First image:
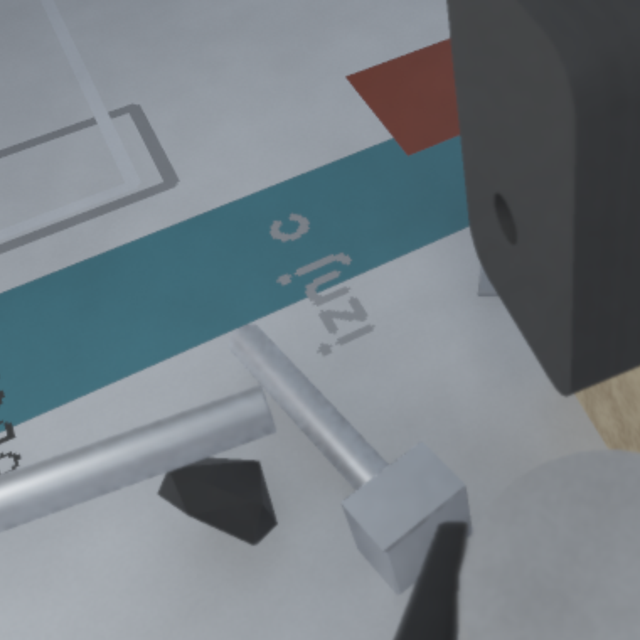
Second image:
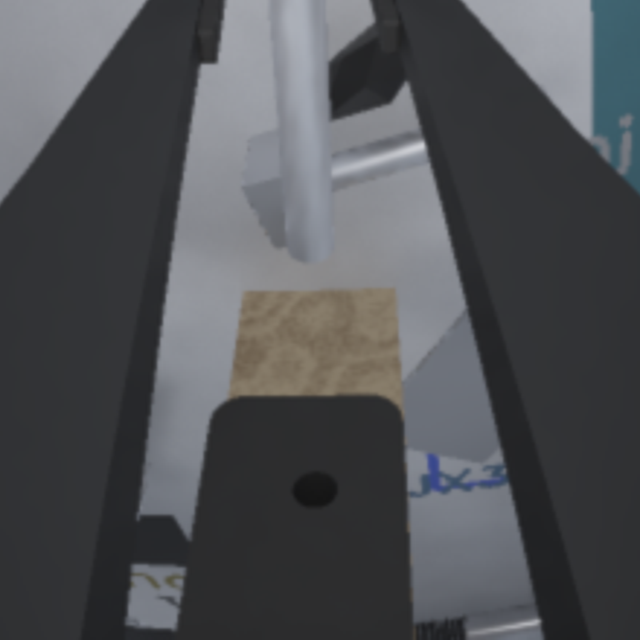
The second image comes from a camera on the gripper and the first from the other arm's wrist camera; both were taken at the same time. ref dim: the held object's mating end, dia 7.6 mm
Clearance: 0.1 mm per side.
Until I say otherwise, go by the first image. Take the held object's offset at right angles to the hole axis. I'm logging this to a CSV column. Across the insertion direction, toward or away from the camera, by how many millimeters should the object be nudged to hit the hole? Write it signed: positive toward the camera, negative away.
18
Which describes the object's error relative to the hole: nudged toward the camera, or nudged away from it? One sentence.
It's nudged away from the camera.
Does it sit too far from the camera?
Yes.
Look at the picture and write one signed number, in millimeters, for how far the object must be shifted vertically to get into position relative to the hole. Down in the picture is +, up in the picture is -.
-14 mm
